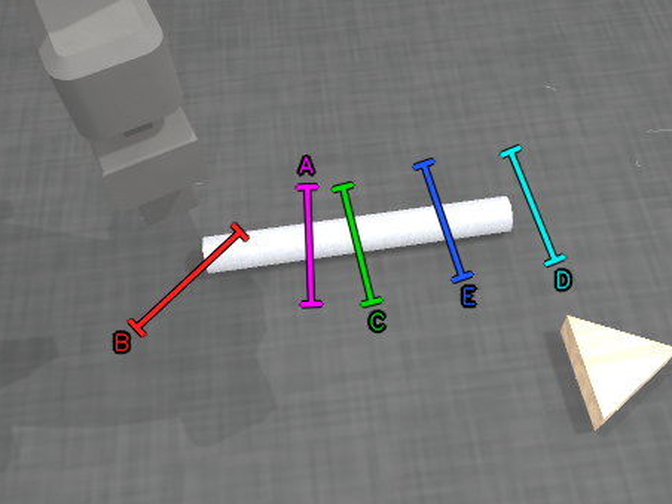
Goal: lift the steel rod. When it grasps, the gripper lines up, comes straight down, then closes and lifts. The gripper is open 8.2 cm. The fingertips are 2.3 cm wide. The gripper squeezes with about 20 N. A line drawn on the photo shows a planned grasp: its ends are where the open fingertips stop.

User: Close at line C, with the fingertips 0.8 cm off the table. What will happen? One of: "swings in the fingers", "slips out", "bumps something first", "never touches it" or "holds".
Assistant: holds
